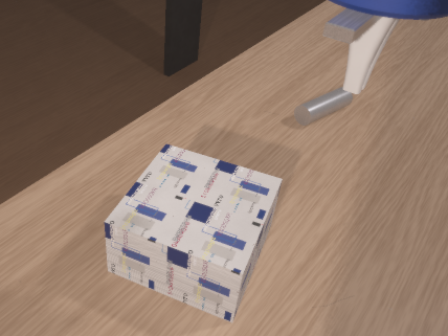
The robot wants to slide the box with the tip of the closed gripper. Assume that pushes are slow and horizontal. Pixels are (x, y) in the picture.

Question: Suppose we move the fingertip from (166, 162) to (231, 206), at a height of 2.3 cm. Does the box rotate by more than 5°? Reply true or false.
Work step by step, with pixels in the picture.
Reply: In the picture, it goes mostly right.
The center of mass is at (196, 224).
The push's line passes above the center of mass.
Pushing right, above the center of mass, turns it clockwise.
Answer: true
